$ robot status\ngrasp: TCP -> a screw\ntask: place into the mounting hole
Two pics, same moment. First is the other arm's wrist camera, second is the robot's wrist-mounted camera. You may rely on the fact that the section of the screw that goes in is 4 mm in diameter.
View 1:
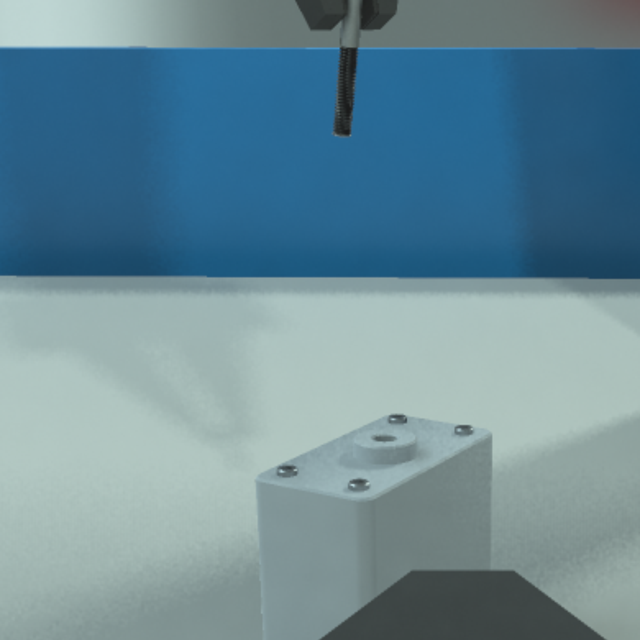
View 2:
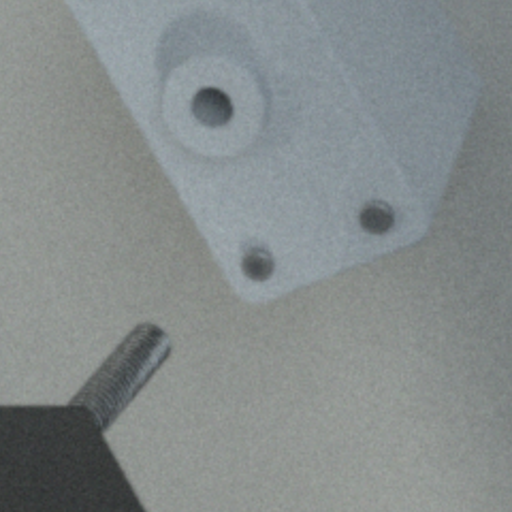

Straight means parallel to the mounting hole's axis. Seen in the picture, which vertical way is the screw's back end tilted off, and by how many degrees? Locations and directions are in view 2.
Down, 4°

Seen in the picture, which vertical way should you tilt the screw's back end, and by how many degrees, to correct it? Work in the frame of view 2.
Up, 4°

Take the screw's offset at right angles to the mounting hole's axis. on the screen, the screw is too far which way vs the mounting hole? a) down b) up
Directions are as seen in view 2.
b

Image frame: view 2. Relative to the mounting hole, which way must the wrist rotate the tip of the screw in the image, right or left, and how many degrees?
Left, 7 degrees

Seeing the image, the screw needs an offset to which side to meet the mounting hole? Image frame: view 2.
The left

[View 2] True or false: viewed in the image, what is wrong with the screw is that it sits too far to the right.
True

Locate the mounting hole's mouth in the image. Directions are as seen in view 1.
[385, 437]

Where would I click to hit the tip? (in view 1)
[341, 135]

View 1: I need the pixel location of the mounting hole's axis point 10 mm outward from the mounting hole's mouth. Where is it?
[384, 392]

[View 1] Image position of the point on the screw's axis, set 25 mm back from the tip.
[352, 7]

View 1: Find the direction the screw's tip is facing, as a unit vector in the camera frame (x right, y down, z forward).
[-0.12, 0.91, 0.40]

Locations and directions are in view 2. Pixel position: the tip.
[152, 340]

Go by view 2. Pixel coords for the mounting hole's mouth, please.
[210, 108]

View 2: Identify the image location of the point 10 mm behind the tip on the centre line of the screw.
[101, 400]

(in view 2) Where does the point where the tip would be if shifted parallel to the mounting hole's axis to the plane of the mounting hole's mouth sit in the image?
[308, 99]

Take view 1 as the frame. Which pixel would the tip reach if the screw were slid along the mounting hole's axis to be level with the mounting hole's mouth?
[349, 424]

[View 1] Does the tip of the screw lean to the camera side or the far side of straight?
It leans to the far side, by 5°.

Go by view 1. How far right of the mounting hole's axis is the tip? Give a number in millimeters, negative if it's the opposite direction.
-8

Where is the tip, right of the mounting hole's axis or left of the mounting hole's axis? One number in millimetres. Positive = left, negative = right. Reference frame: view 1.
8
